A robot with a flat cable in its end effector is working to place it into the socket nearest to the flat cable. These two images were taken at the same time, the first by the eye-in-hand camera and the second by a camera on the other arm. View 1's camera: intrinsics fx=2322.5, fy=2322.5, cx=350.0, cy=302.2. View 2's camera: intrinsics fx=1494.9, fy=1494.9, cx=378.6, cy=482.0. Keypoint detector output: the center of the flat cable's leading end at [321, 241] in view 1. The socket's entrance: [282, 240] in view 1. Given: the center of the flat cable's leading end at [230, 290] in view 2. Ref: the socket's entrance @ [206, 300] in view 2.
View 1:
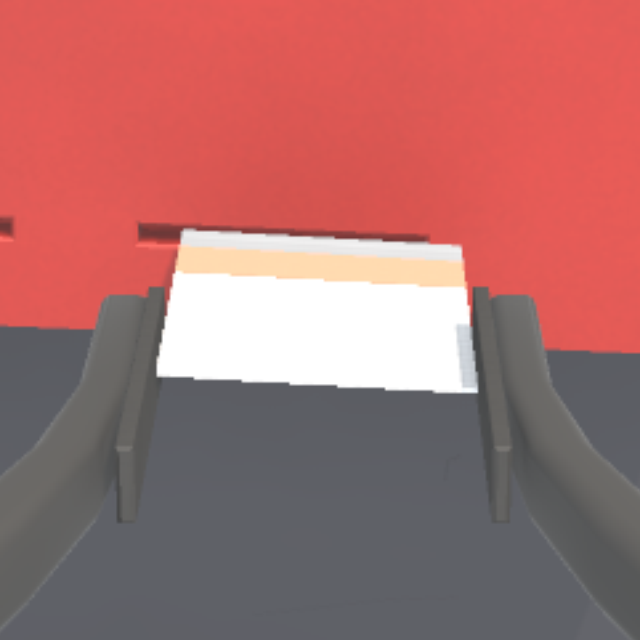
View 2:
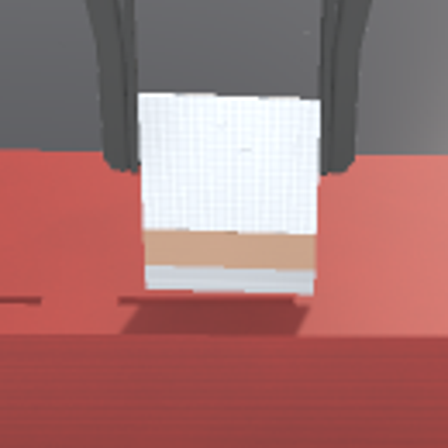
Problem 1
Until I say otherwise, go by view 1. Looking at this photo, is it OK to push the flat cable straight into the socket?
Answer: No. Shift the flat cable 3.5 mm left and 0.9 mm away from the camera. Then slide it straight in.

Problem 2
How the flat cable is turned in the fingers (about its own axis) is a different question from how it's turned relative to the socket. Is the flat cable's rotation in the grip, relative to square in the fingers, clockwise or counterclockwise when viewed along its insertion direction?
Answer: Clockwise
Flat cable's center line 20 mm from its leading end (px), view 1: [319, 328]
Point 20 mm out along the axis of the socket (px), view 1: [270, 325]
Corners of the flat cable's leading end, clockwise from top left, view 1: [186, 229], [456, 245], [456, 252], [186, 237]
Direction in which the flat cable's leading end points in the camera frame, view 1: [0.00, -0.38, 0.93]
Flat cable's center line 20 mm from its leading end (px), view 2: [229, 167]
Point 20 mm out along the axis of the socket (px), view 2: [201, 178]
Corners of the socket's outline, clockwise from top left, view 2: [118, 297], [293, 297], [293, 304], [117, 303]
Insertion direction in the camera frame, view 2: [-0.04, 0.78, 0.62]
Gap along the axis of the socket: 1.4 mm
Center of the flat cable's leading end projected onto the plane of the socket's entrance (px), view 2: [230, 298]
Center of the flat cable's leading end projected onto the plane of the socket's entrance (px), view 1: [322, 235]
